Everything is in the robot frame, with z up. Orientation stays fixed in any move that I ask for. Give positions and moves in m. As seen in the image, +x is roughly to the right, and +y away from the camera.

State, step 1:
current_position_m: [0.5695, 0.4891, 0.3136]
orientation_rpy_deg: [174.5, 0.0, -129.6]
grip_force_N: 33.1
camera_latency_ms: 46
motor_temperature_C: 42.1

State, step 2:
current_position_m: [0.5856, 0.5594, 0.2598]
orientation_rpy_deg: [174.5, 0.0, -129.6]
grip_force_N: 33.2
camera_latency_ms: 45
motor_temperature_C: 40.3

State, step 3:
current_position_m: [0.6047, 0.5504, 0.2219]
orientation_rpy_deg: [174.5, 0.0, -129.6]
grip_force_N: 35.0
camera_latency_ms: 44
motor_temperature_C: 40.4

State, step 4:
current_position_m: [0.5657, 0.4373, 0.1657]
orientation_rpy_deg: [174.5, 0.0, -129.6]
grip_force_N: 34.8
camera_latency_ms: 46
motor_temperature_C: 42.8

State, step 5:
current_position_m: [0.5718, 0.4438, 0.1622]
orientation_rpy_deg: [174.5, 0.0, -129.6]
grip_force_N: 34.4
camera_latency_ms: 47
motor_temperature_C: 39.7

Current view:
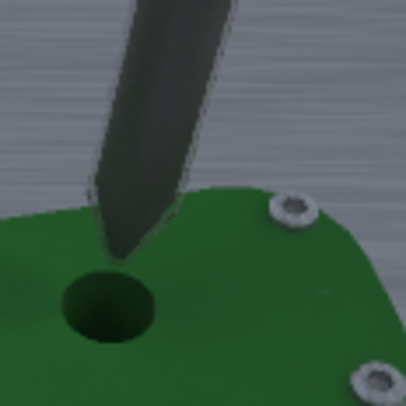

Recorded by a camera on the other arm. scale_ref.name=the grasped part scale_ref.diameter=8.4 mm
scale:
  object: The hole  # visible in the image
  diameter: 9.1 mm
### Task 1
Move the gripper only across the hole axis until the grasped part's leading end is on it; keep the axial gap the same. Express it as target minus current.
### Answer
[-0.0002, 0.0007, 0.0000]
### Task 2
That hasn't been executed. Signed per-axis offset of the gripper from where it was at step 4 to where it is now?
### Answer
[0.0061, 0.0065, -0.0035]
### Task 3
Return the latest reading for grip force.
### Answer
34.4 N
